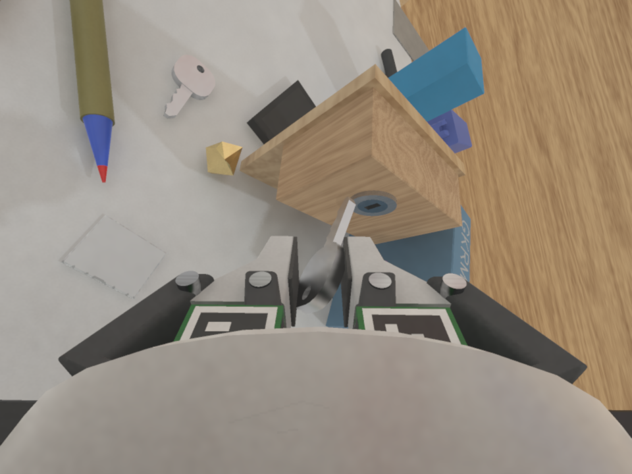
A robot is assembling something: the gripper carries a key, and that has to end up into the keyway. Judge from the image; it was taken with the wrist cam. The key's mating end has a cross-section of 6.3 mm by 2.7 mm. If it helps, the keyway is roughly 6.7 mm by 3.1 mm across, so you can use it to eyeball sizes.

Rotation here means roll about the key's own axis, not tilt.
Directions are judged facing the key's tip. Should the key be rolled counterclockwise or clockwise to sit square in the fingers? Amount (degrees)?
31° clockwise

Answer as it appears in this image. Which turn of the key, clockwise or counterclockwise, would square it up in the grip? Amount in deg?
31° counterclockwise

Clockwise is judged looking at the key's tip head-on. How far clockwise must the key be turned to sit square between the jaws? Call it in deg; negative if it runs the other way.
+31

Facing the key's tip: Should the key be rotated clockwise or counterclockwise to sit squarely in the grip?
Clockwise
